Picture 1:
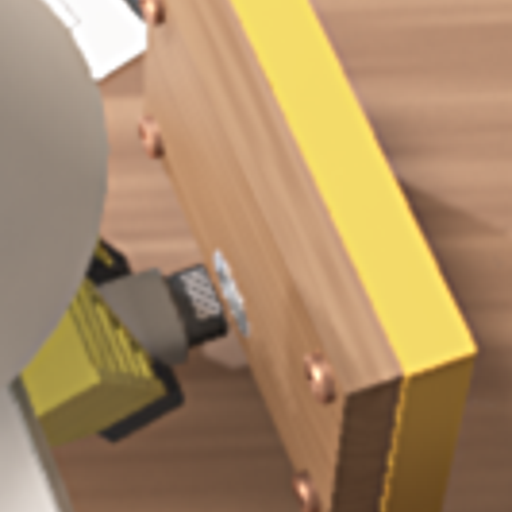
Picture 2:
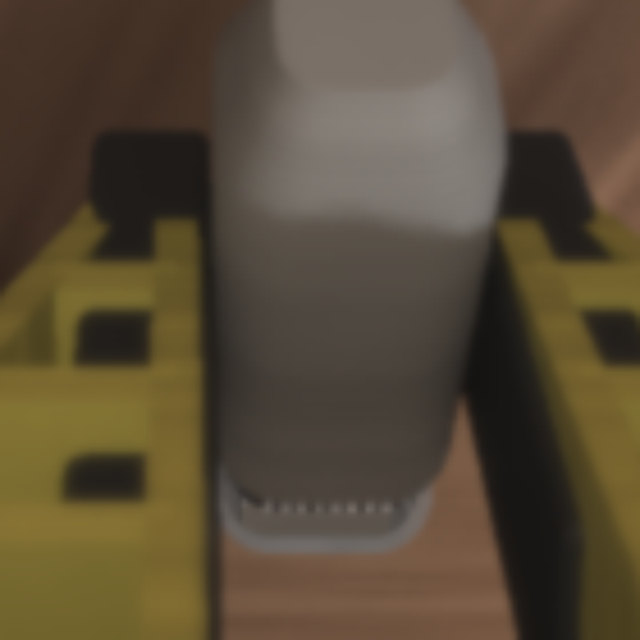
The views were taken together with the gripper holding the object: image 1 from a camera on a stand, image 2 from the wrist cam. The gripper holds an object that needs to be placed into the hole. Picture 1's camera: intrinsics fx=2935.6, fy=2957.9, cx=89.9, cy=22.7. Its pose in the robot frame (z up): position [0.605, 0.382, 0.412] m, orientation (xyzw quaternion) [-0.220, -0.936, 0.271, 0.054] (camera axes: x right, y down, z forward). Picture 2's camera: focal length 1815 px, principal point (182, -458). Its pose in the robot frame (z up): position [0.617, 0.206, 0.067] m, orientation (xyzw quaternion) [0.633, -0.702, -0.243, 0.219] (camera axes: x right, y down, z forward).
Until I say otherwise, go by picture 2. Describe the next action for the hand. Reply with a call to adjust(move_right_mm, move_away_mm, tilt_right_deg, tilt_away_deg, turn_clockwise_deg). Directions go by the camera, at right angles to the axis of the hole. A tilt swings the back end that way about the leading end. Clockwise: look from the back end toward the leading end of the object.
adjust(-0.1, 0.0, 0, 0, 0)
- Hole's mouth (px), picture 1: (231, 294)
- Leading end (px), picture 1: (215, 299)
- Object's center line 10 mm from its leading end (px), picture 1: (153, 320)
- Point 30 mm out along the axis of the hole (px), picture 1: (44, 358)
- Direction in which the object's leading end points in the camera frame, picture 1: [0.94, -0.30, 0.17]
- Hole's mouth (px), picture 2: (318, 472)
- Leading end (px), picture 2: (322, 452)
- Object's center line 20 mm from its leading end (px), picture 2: (339, 274)
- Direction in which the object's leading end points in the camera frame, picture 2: [0.00, 0.79, 0.62]
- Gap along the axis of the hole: 2.6 mm
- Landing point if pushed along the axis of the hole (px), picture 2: (320, 472)
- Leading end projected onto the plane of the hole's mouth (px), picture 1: (231, 293)
